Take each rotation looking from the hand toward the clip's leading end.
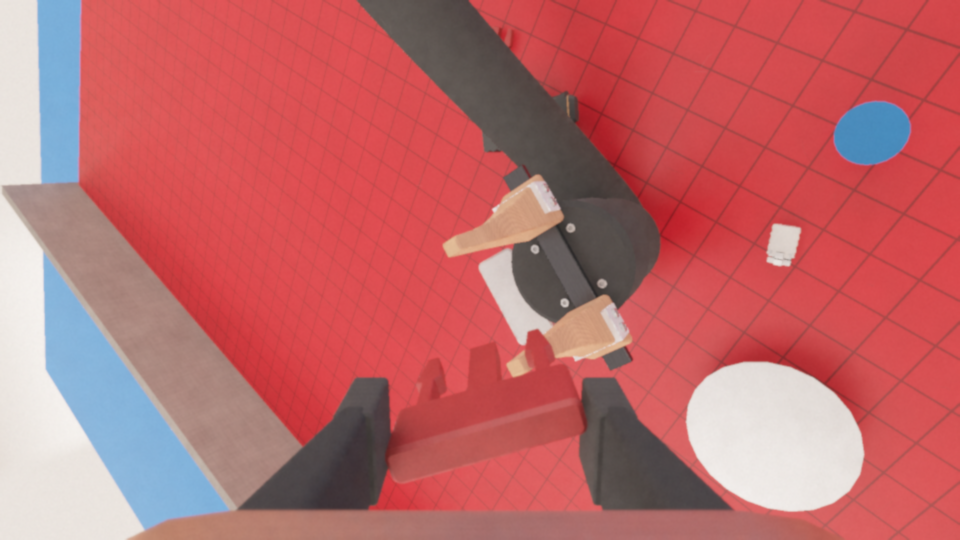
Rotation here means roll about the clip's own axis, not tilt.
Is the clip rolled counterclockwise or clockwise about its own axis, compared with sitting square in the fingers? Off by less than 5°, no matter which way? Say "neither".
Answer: counterclockwise
